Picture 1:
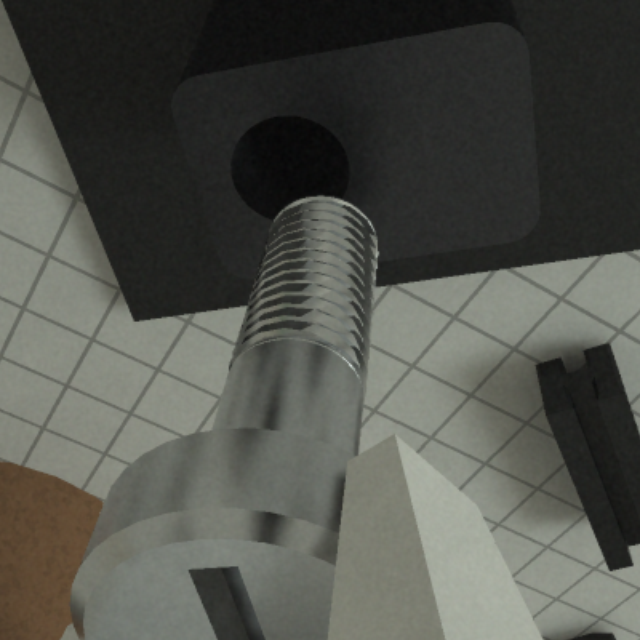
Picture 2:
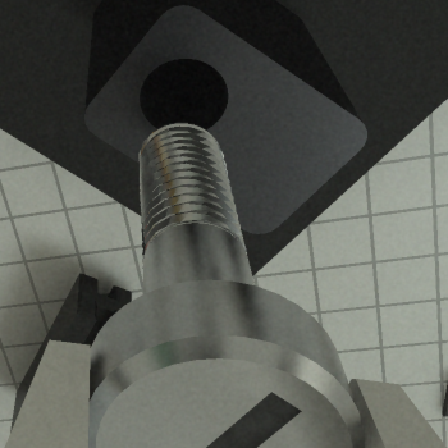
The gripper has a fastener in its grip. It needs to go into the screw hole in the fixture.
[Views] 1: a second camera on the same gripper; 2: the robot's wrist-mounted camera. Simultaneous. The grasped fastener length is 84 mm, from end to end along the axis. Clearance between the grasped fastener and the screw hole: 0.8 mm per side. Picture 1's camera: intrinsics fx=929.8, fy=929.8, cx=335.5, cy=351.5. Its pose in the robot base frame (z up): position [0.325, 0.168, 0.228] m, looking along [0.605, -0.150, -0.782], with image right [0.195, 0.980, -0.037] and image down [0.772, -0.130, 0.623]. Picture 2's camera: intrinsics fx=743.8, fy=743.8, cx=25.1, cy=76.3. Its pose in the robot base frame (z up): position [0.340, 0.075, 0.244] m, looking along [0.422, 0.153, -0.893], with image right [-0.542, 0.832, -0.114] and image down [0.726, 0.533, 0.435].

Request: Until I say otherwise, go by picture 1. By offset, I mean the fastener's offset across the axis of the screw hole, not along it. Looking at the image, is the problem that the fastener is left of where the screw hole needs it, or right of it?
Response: It's right of it.

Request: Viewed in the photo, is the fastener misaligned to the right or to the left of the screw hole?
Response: Right

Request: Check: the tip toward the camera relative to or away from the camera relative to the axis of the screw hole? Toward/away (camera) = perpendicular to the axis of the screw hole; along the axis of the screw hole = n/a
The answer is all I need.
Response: away

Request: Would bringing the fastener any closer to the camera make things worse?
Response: No

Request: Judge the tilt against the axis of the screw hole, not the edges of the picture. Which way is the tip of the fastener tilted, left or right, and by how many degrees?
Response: Right, 3 degrees

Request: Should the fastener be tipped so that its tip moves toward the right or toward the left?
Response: Its tip should move toward the left.

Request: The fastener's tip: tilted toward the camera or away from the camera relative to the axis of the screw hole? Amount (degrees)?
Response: away, 1°

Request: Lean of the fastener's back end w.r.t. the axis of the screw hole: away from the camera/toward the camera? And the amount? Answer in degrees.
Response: toward, 1°

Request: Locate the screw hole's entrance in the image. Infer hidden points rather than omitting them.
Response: (290, 171)

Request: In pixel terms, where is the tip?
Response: (323, 242)

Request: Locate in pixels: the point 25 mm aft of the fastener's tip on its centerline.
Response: (308, 323)

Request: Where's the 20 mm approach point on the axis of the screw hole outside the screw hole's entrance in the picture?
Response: (281, 229)

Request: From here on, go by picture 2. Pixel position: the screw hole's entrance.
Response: (183, 98)

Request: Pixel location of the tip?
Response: (180, 157)

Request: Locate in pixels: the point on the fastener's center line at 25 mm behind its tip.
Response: (188, 215)

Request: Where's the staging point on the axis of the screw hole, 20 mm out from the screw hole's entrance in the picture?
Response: (190, 139)

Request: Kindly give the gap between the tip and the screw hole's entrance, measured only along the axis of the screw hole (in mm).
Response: 11.6 mm

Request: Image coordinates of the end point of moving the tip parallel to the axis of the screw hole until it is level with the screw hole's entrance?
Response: (177, 133)

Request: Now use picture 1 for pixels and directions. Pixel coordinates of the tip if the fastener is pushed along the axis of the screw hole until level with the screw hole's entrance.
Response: (326, 209)

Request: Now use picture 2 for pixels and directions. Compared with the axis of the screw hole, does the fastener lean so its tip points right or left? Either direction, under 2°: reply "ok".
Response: ok
